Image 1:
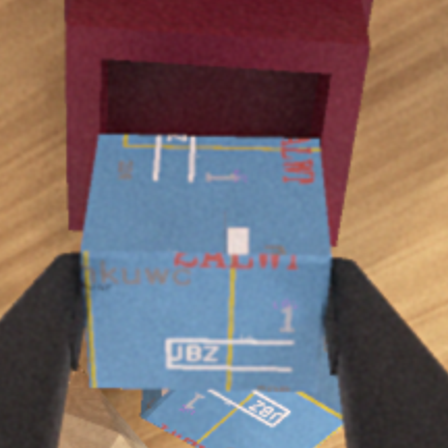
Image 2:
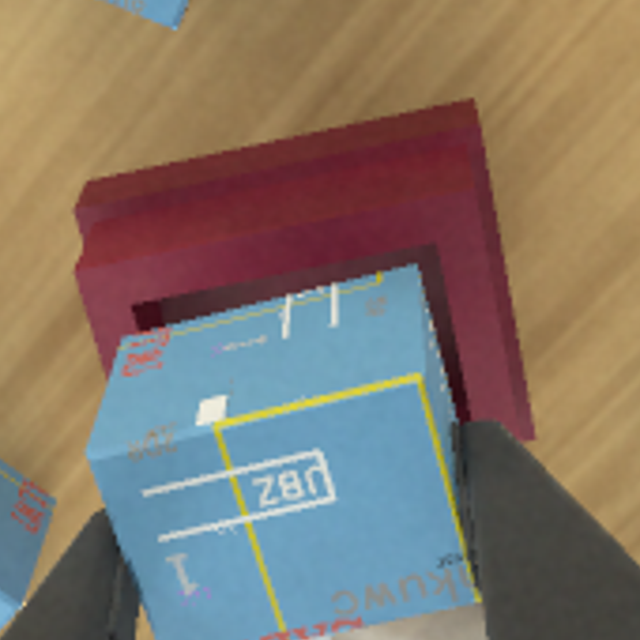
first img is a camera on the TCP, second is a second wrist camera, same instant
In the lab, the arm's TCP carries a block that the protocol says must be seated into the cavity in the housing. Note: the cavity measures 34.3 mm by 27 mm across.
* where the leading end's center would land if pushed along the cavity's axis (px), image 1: (208, 160)
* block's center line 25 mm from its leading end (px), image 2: (290, 515)
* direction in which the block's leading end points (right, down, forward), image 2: [0.03, -0.47, 0.88]
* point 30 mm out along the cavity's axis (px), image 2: (300, 513)
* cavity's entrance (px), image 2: (308, 384)
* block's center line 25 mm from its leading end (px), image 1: (204, 312)
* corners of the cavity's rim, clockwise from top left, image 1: (100, 58), (331, 73), (309, 220), (99, 207)
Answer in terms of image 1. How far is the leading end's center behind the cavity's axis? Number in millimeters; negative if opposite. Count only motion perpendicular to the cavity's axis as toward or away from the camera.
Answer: 3
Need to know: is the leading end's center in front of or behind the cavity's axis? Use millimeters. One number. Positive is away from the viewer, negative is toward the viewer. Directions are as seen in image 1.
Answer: 3
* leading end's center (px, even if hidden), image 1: (207, 202)
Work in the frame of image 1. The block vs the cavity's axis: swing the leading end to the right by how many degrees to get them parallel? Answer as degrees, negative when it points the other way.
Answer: 0
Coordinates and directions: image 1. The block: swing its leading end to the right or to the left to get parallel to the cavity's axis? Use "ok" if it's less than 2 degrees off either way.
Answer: ok
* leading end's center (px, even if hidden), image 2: (299, 401)
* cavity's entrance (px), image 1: (210, 143)
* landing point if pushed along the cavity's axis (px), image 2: (302, 358)
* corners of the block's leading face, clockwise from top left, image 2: (131, 339), (411, 269), (462, 462), (195, 524)
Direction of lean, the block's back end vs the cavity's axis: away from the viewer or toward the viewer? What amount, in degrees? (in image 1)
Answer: 0 degrees
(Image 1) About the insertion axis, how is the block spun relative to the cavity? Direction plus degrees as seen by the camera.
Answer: CCW 3°
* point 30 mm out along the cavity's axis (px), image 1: (207, 263)
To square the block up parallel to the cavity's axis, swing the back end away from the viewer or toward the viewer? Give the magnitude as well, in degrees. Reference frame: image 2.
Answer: 0 degrees
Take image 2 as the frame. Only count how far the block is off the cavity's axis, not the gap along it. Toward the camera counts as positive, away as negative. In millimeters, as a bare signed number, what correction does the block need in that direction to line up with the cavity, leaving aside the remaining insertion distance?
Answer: -3
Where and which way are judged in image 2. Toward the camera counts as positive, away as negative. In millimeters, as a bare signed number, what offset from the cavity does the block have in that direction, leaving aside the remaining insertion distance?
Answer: 3
